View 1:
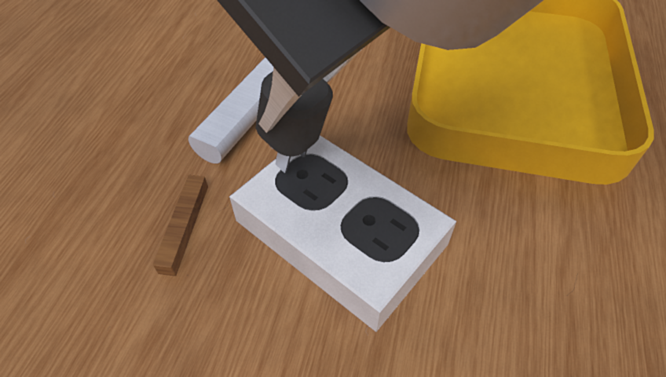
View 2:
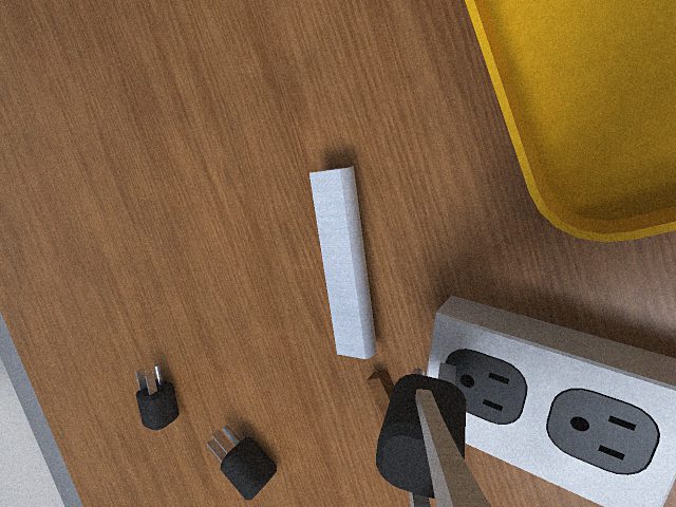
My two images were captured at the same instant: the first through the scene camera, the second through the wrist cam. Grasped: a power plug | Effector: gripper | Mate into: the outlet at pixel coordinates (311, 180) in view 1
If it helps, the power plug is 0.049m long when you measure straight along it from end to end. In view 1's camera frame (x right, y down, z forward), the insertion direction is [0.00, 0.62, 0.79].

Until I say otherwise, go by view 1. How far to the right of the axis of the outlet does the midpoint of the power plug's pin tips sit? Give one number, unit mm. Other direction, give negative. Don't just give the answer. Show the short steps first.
Tip at [282, 153], outlet at [311, 180]
Gap along the axis ≈ 5.6 mm
Pushed straight in, it lands at [283, 161]
Its miss has a component of 26.1 px to the left
Scale that way ≈ 2.12 px/mm
Offset = 26.1 / 2.12 = 12.3 mm
=> -12.3
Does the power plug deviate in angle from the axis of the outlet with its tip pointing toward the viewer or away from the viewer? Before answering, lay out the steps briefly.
Tip at [282, 153]
30 mm back along its center line: [291, 114]
If it were straight, that would be at [276, 106]
The difference has a component of 8.1 px toward the viewer
At about 1.65 px/mm, that's 8.1 / 1.65 = 4.9 mm
Its rear end leans asin(4.9 / 30) = 9° that way, so its tip points away from the viewer
=> Away
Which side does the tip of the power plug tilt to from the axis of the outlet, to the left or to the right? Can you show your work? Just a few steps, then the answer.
Tip at [282, 153]
30 mm back along its center line: [291, 114]
If it were straight, that would be at [276, 106]
The difference has a component of 14.2 px to the right
At about 2.39 px/mm, that's 14.2 / 2.39 = 5.9 mm
Its rear end leans asin(5.9 / 30) = 11° that way, so its tip points to the left
=> Left
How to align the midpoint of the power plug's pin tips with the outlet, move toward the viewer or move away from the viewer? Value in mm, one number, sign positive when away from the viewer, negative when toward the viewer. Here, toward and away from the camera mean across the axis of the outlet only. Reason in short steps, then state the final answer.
View 1: tip at [282, 153], outlet at [311, 180]
View 2: tip at [432, 376], outlet at [482, 386]
Let g be the gap along the axis, d the offset away from view 1's camera, and s the offset to the right in view 1
s ≈ -12.3 mm
In view 1 it looks 13.6 mm out along the axis: 0.62 g + 0.78 d + 0.03 s = 13.6
In view 2 it looks 5.9 mm out along the axis: 0.58 g - 0.43 d - 0.69 s = 5.9
Solving: g = 5.5 mm, d = 13.5 mm
=> -13.5
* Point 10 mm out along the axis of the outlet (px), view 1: [310, 166]
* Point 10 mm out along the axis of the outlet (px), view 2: [475, 400]
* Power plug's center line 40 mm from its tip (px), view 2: [420, 446]
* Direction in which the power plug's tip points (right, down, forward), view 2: [0.31, -0.28, 0.91]
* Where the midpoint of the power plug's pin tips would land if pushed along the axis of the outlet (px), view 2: [437, 369]
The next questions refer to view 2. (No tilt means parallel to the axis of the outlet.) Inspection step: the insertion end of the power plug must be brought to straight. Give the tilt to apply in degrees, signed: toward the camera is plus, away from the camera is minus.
6°
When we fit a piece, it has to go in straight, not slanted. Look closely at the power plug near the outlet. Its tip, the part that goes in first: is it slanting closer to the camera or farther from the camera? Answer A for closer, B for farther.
B
